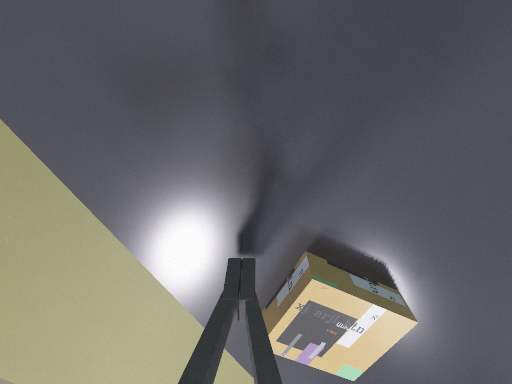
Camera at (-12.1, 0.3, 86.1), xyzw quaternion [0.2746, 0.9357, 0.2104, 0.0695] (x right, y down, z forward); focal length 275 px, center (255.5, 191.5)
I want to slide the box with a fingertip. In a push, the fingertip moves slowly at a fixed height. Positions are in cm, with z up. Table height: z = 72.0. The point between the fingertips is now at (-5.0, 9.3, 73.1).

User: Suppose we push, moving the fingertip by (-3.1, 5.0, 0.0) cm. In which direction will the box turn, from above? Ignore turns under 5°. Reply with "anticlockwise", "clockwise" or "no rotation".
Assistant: clockwise

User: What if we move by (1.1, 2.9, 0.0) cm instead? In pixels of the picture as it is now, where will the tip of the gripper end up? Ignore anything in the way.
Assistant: (253, 304)

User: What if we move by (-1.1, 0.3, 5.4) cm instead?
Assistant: (259, 350)
